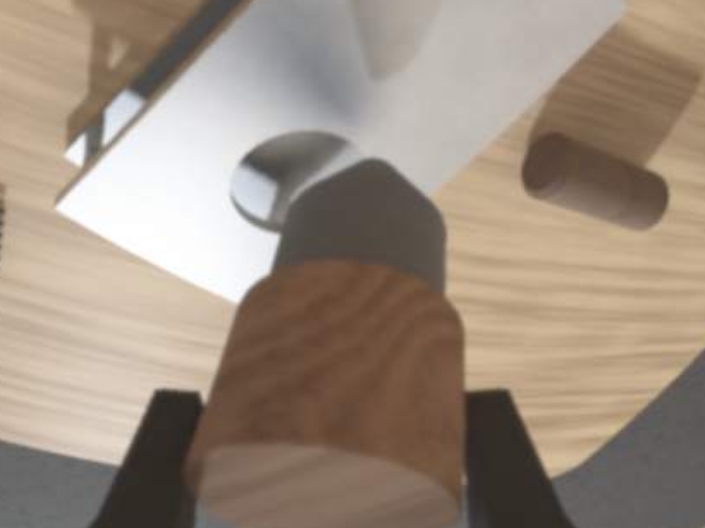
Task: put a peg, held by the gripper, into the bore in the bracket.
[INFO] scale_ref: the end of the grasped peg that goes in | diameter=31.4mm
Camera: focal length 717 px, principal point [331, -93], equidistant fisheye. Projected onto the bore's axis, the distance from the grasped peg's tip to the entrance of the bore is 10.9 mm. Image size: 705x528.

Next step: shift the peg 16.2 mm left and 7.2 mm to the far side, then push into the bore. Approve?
No. Tilt the peg's tail end 17° right and 6° to the far side, pivoting on its tip. Then make that move, and slide it straight in.
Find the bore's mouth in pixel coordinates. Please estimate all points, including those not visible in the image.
[300, 186]
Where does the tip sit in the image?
[373, 175]
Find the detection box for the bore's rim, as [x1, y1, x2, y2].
[229, 130, 369, 235]
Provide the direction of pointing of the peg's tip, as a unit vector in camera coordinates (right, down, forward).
[0.14, -0.30, 0.94]
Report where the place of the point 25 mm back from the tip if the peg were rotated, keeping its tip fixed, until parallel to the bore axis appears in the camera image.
[404, 258]
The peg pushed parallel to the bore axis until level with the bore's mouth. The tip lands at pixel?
[362, 144]
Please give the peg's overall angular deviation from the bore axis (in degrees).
18°
